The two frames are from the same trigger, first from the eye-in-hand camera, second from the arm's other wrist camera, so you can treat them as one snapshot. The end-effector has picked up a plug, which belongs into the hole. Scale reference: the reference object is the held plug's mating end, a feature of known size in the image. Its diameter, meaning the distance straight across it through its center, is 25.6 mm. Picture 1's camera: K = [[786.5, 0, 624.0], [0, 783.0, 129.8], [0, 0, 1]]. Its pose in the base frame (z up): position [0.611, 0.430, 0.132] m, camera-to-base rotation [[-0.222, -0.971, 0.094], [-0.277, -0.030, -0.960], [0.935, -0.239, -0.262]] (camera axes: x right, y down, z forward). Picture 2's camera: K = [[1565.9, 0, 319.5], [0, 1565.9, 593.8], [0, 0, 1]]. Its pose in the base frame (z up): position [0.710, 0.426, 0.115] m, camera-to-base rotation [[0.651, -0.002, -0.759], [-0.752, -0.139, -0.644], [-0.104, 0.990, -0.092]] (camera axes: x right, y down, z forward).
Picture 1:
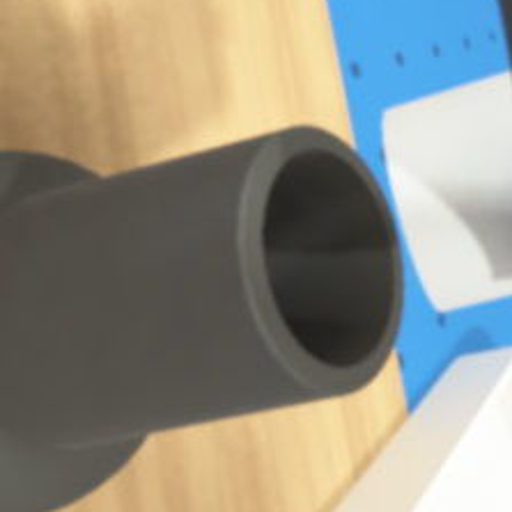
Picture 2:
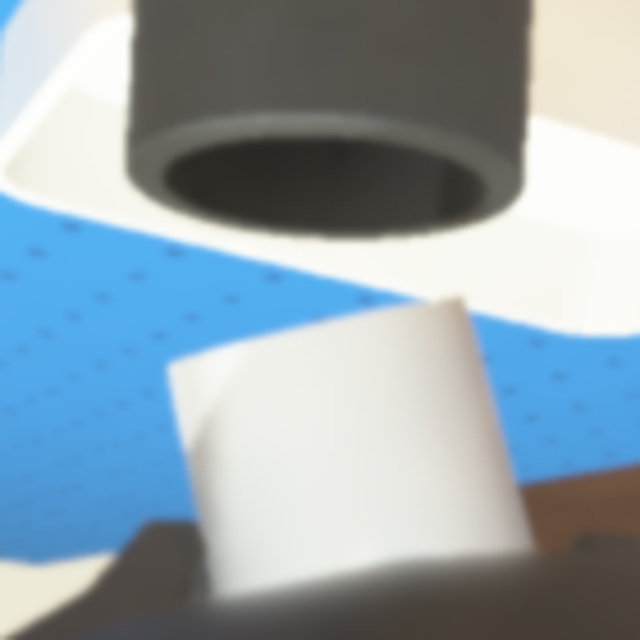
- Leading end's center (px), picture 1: (416, 210)
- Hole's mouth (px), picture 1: (336, 255)
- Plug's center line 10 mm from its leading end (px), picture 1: (501, 186)
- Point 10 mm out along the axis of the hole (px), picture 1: (411, 237)
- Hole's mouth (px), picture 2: (324, 189)
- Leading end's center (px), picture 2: (316, 332)
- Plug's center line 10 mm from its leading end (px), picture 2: (345, 456)
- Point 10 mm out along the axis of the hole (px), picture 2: (319, 310)
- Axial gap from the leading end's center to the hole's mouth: 1.26 cm
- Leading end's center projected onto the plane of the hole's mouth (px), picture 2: (323, 174)
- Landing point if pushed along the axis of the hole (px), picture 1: (319, 233)

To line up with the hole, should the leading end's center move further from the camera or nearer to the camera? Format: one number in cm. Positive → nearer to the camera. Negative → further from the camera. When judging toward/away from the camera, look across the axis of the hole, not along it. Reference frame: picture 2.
-0.40

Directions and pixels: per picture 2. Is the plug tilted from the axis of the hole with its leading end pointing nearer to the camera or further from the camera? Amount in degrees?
9° nearer

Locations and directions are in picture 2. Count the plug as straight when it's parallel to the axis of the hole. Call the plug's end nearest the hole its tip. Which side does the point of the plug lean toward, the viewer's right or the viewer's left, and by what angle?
The viewer's left, 16°

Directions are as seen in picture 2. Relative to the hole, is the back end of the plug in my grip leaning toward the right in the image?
Yes
